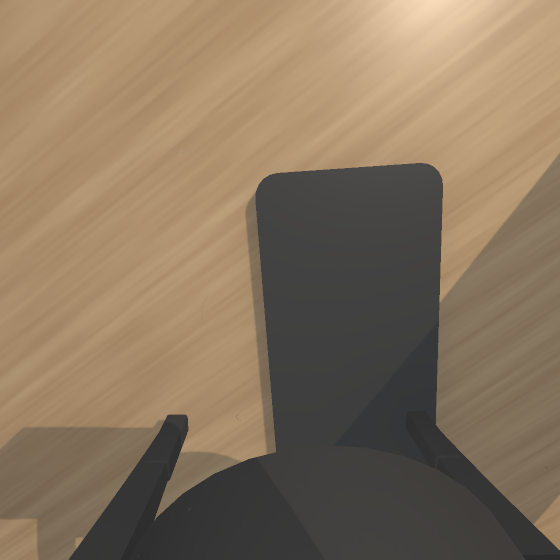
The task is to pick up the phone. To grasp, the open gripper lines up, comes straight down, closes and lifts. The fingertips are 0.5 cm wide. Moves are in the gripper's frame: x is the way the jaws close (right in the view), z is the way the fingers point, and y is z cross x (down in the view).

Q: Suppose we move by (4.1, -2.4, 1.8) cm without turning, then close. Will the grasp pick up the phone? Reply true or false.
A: false

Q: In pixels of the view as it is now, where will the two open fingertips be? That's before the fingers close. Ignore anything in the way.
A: (289, 347) and (486, 345)

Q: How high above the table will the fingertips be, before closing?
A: 0.4 cm
